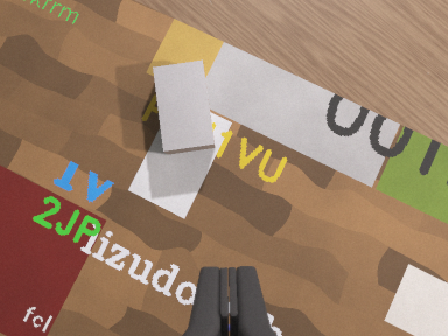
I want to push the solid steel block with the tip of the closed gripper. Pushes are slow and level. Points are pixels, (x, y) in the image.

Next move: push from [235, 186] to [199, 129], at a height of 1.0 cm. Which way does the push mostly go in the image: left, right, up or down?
up

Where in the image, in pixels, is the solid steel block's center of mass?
[184, 108]

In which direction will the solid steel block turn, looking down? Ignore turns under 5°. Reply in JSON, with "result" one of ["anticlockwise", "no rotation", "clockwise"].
{"result": "no rotation"}
